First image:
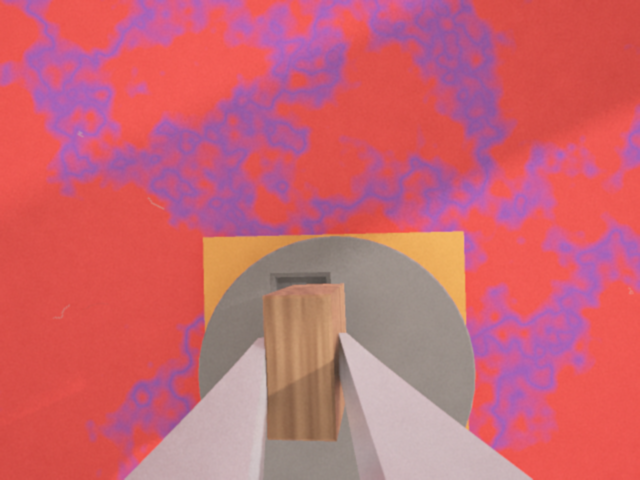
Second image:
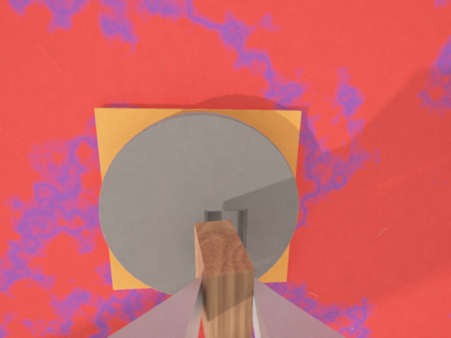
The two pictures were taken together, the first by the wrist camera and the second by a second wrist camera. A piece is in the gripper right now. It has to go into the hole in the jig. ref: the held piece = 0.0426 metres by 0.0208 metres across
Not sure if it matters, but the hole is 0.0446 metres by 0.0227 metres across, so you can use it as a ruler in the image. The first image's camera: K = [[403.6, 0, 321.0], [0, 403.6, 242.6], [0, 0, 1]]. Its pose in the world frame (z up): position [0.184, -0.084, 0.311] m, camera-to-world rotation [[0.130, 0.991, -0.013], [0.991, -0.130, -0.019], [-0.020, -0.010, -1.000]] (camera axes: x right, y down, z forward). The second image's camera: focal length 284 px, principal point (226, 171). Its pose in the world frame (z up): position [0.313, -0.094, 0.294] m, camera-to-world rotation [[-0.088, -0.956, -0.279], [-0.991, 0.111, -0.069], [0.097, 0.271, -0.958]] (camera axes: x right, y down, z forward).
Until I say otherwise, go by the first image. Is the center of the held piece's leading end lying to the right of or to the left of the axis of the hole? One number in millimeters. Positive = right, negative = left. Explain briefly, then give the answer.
Leading end at (320, 336), hole at (301, 327)
Gap along the axis ≈ 11.4 mm
Pushed straight in, it lands at (321, 330)
Its miss has a component of 20.1 px right
Scale that way ≈ 2.28 px/mm
Offset = 20.1 / 2.28 = 8.8 mm
Final answer: 8.8

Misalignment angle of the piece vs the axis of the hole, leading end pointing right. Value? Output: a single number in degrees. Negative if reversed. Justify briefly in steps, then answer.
Leading end at (320, 336)
30 mm back along its center line: (308, 353)
If it were straight, that would be at (319, 355)
The difference has a component of 10.4 px left
At about 2.97 px/mm, that's 10.4 / 2.97 = 3.5 mm
Its rear end leans asin(3.5 / 30) = 7° that way, so its leading end points right
Final answer: 7

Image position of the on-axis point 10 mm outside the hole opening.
(299, 332)

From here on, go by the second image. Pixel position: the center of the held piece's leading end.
(212, 253)

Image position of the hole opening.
(225, 244)

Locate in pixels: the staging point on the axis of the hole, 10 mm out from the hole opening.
(227, 253)

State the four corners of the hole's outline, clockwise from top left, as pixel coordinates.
(207, 212), (244, 211), (242, 274), (207, 275)

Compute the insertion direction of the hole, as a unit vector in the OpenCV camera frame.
[-0.10, -0.27, 0.96]

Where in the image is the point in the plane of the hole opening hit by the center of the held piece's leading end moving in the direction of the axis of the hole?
(211, 243)
